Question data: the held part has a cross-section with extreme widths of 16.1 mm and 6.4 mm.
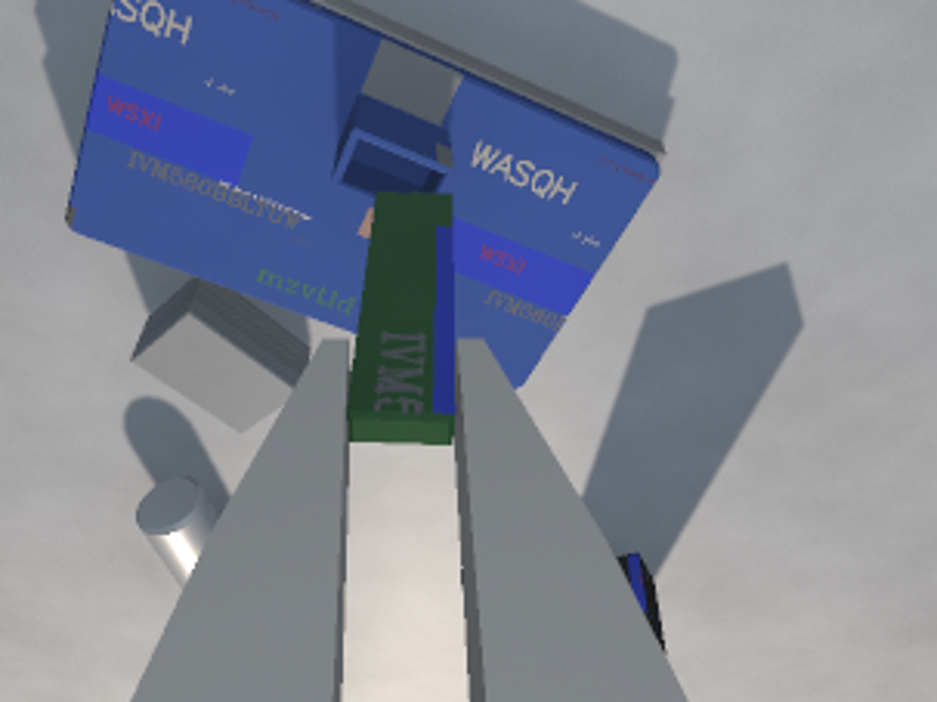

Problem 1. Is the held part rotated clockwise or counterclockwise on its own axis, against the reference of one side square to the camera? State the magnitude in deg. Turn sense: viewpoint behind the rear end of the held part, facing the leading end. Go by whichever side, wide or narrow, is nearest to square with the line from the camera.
Counterclockwise, 2°
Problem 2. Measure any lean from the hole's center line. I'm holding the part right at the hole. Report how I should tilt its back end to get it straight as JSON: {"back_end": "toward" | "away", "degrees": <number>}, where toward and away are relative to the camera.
{"back_end": "toward", "degrees": 3}
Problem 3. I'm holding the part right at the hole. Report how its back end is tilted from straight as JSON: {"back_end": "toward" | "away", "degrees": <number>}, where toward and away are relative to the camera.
{"back_end": "away", "degrees": 3}
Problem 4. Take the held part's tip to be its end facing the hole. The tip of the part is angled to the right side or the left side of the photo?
It is angled to the right side.
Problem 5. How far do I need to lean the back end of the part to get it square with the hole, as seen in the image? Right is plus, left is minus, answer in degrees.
2°
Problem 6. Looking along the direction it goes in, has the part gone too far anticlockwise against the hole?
Yes
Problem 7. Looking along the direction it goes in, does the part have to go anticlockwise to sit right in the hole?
No
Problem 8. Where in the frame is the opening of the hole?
[391, 178]
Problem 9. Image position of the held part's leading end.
[414, 204]
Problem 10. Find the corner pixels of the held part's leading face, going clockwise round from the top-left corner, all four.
[380, 193], [448, 195], [447, 215], [380, 213]
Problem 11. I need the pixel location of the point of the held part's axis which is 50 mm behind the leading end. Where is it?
[405, 348]
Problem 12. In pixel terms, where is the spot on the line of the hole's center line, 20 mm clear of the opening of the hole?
[390, 217]
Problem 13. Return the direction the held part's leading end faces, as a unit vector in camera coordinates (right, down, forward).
[0.05, -0.64, 0.76]
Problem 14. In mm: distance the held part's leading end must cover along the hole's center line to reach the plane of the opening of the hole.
13 mm
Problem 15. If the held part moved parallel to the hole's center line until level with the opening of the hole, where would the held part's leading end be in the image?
[413, 179]
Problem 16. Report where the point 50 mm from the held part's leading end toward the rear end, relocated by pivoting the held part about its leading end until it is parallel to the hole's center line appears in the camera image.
[416, 334]
